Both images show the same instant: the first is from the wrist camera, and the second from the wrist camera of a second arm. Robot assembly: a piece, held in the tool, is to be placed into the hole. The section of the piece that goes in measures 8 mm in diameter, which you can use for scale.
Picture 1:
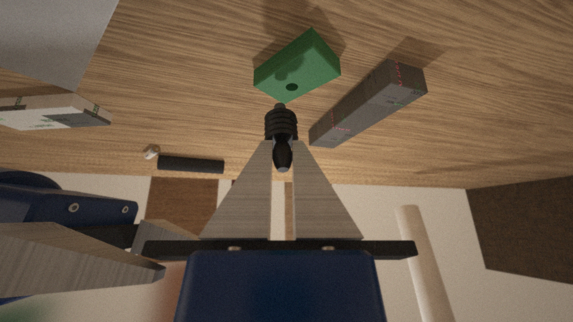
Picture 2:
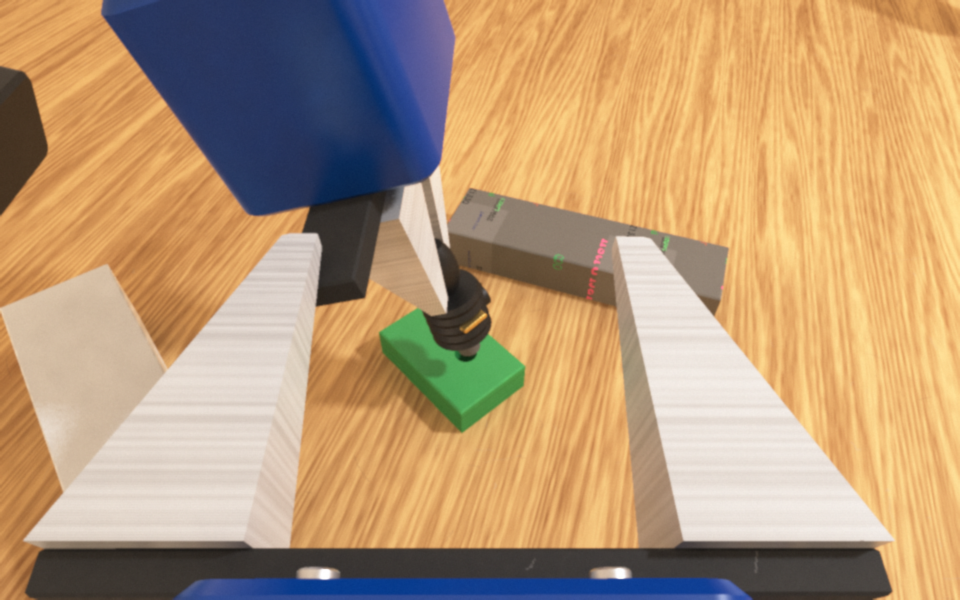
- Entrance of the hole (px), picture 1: (291, 87)
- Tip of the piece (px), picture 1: (279, 106)
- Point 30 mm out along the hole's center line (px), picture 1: (292, 126)
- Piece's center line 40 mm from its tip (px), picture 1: (282, 157)
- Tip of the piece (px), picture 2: (469, 347)
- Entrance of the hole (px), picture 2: (465, 352)
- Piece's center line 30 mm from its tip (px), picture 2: (447, 288)
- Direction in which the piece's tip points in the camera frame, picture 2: [0.23, 0.69, 0.69]
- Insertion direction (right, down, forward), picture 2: [0.00, 0.67, 0.74]
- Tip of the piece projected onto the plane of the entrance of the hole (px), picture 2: (470, 371)
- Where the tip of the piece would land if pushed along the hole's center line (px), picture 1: (279, 88)

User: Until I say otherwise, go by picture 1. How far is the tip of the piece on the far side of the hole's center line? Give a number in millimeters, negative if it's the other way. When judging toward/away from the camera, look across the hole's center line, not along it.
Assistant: 1.8

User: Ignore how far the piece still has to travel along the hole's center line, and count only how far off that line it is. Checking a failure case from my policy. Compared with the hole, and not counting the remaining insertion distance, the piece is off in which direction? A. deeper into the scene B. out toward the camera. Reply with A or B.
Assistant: A

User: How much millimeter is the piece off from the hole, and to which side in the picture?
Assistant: 8.5 mm to the left

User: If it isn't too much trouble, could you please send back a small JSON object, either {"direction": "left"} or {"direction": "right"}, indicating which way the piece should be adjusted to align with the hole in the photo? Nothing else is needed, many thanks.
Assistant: {"direction": "right"}

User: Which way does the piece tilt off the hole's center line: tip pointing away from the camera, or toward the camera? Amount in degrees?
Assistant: Away, 13 deg

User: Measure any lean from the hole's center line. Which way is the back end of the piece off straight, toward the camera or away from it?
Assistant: Toward the camera, by 13°.

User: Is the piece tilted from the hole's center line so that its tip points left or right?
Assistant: Left

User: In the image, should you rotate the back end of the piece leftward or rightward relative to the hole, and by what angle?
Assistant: Leftward, 2°

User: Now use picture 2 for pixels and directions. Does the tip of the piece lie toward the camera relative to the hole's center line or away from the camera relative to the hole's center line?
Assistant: Toward

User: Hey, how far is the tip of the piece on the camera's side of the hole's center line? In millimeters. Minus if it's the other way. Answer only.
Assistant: 8.5
